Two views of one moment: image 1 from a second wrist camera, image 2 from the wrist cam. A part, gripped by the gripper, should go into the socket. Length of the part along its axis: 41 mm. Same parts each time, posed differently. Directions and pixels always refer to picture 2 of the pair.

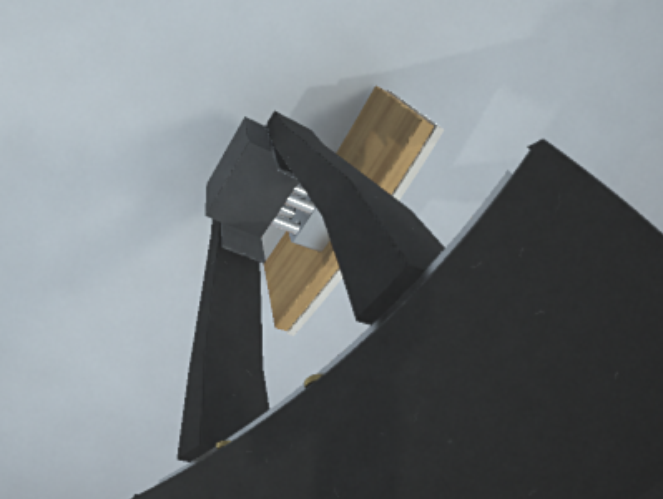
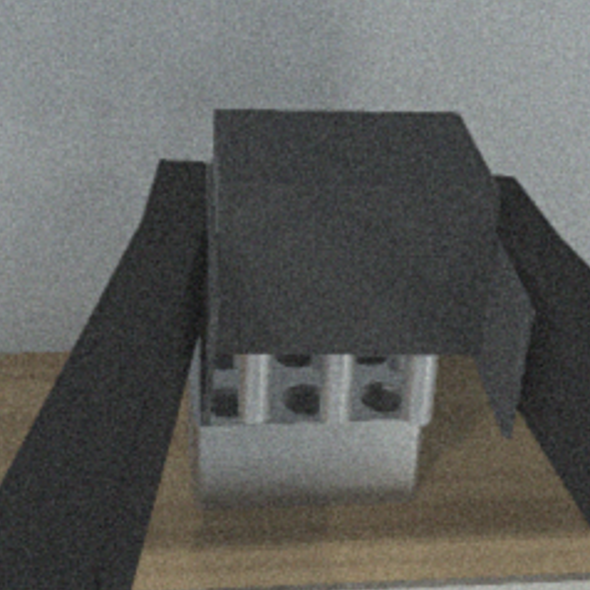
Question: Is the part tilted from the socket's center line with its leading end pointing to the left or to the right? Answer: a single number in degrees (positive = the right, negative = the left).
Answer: -0.5
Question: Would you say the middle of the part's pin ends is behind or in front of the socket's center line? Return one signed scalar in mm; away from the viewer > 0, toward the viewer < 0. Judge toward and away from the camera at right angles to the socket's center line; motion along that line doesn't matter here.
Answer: -7
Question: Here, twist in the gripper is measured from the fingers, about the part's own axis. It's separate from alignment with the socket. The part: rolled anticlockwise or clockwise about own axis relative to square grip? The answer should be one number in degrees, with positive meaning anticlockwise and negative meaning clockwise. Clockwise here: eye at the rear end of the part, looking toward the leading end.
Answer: 0.0
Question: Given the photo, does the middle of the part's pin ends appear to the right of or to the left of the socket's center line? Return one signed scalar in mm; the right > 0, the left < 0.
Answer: +5
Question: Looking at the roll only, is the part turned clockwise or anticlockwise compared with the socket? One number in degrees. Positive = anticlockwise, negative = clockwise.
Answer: -2.9
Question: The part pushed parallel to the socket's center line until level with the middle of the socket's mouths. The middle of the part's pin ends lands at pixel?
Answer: [329, 405]

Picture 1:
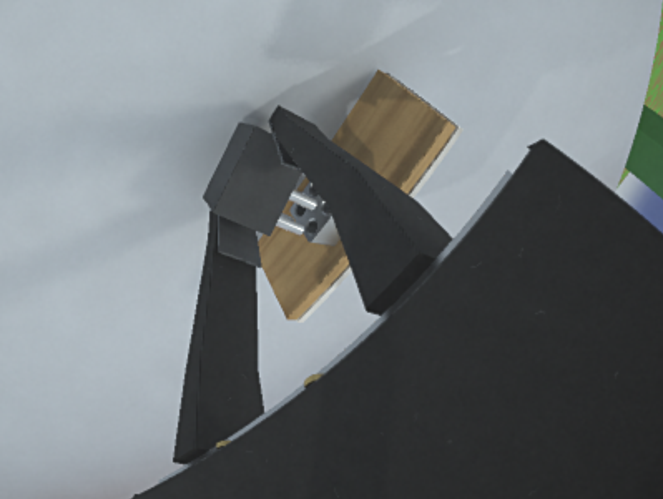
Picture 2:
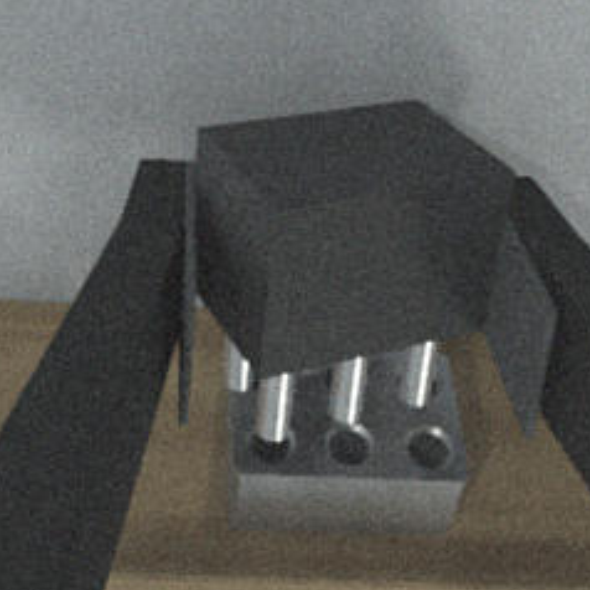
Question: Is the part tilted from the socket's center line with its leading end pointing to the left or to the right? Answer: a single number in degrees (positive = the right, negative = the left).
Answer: +4.2
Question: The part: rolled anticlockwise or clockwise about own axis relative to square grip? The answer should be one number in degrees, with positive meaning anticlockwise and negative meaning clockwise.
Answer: +22.4
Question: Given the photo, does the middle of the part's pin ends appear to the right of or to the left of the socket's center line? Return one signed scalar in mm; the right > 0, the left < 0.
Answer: -4
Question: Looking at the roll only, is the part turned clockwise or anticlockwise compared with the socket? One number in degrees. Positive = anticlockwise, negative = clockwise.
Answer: +22.4
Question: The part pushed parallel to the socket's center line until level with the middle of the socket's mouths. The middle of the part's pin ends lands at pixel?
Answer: [321, 406]

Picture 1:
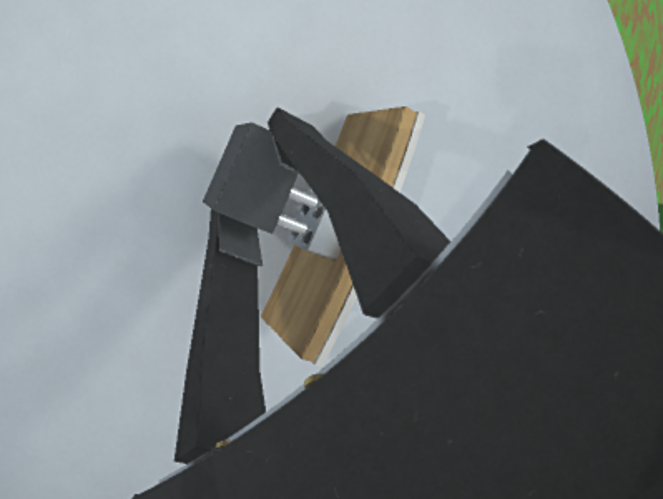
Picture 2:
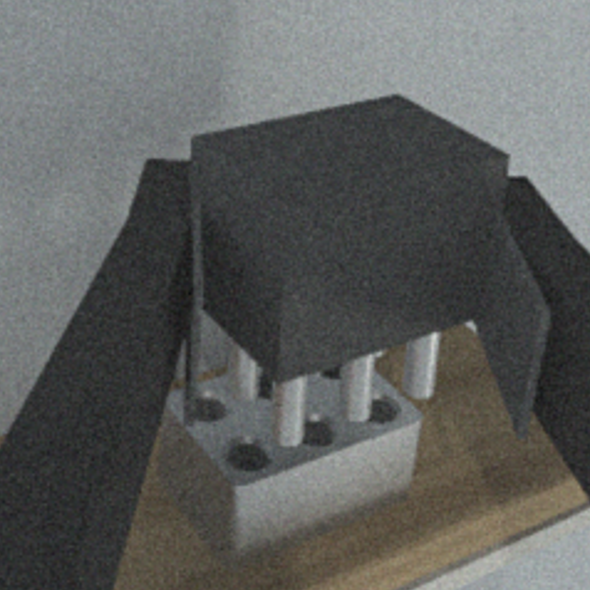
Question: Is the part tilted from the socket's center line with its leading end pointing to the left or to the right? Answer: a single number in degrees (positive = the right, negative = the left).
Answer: +2.2
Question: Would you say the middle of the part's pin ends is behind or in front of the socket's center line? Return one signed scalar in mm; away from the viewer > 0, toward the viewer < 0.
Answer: -2
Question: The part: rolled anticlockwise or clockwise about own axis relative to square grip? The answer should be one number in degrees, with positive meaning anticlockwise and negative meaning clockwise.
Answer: +28.5
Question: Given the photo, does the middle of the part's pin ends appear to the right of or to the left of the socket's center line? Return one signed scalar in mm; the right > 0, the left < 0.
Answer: +6
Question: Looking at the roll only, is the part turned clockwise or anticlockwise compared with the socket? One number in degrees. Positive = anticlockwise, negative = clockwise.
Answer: -0.9
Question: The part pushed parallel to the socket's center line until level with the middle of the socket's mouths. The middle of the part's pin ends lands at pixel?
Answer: [327, 421]
